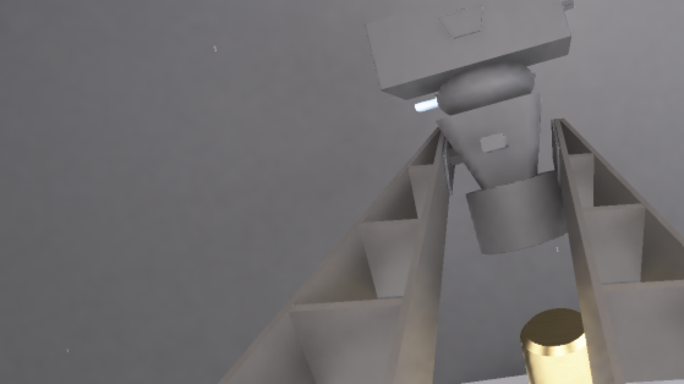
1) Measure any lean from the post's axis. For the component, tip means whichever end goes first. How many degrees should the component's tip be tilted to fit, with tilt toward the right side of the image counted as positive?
-5.0°
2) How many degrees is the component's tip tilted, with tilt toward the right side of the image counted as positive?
5.0°
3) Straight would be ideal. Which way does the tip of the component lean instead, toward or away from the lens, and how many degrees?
Toward the lens, 17.1°
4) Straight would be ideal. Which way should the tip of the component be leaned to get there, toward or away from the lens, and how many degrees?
Away from the lens, 17.1°
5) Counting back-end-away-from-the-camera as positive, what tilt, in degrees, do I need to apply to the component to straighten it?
-17.1 degrees
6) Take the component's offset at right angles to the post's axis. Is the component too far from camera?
No
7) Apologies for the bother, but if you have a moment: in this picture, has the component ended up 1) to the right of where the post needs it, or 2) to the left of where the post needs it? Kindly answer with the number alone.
2
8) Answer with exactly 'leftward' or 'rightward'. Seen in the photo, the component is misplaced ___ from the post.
leftward
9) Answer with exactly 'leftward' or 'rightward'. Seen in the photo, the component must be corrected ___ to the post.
rightward
